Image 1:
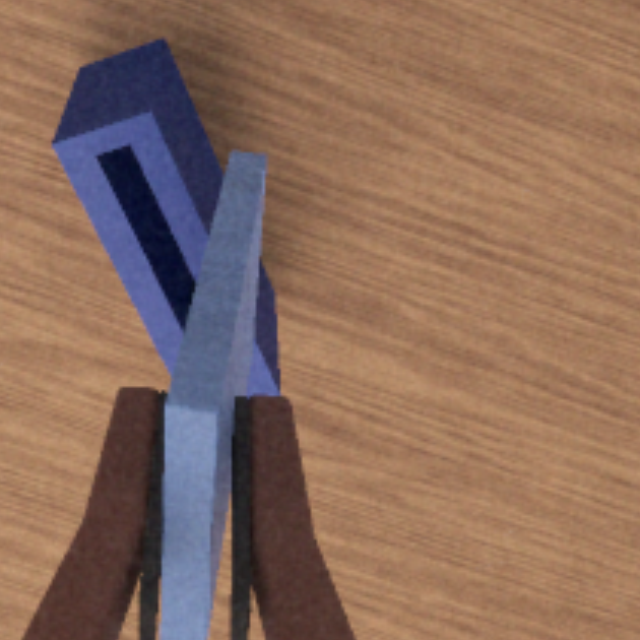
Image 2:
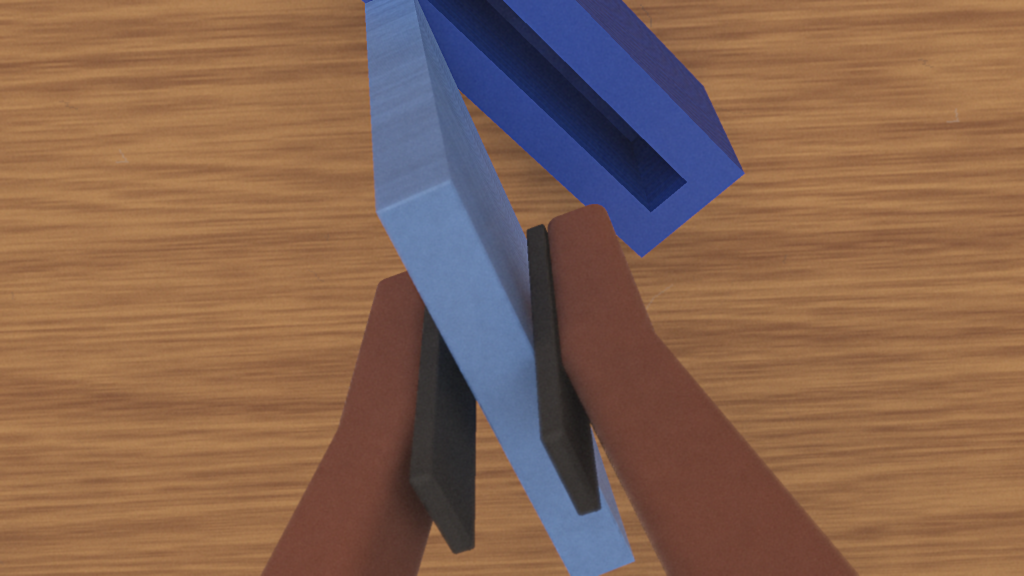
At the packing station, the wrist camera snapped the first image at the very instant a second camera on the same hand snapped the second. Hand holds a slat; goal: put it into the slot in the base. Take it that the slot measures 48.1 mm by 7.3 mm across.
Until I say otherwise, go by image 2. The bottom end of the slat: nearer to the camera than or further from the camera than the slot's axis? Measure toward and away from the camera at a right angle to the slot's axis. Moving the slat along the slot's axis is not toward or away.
Further
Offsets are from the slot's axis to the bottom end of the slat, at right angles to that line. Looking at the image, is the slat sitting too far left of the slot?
Yes
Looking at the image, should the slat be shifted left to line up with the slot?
No
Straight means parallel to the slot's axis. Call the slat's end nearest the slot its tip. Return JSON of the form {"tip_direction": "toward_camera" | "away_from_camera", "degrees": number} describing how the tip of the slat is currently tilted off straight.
{"tip_direction": "away_from_camera", "degrees": 2}
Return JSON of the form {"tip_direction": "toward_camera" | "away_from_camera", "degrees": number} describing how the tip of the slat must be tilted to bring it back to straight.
{"tip_direction": "toward_camera", "degrees": 2}
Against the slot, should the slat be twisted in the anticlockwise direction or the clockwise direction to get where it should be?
anticlockwise
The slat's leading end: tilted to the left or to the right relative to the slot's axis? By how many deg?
7° left
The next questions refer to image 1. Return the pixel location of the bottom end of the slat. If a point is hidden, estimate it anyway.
(242,257)
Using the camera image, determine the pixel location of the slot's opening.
(160,248)
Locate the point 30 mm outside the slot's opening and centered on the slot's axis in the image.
(147,351)
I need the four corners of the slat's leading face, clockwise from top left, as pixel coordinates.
(231,150), (267,154), (252,353), (220,348)
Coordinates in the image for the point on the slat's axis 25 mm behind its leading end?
(225,341)
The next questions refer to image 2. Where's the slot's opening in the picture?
(560,92)
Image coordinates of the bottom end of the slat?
(457,143)
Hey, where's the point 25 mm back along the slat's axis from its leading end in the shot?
(475,218)
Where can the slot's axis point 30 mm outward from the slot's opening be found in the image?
(575,186)
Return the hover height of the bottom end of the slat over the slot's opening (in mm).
2
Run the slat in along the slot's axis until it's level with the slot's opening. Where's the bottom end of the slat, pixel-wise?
(458,136)
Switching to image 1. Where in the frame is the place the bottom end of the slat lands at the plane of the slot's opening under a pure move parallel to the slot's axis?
(242,249)
